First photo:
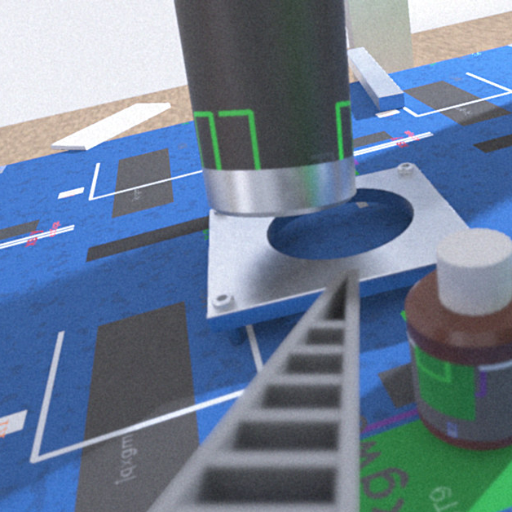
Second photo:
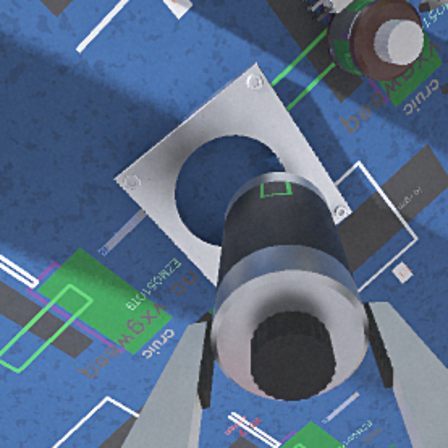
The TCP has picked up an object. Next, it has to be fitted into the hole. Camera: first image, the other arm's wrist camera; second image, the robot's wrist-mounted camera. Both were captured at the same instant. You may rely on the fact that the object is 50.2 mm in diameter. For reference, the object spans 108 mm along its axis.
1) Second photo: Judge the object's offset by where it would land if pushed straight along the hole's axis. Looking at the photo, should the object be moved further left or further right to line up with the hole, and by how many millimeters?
Further left, 17.8 mm
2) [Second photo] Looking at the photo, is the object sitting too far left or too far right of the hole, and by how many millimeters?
Too far right, 17.8 mm
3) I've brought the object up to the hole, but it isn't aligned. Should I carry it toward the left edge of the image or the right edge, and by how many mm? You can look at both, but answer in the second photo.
The left edge, 17.8 mm
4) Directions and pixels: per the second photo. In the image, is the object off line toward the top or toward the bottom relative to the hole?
Toward the bottom
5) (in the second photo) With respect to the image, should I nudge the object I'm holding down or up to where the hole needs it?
up
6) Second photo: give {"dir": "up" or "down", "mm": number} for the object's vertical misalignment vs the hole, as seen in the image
{"dir": "down", "mm": 10.4}
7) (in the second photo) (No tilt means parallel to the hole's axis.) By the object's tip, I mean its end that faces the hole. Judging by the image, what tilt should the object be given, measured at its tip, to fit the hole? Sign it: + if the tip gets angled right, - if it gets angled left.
-14°
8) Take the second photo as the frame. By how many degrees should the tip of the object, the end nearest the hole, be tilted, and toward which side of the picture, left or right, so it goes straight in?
14° to the left
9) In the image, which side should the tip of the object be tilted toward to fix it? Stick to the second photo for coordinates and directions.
Left
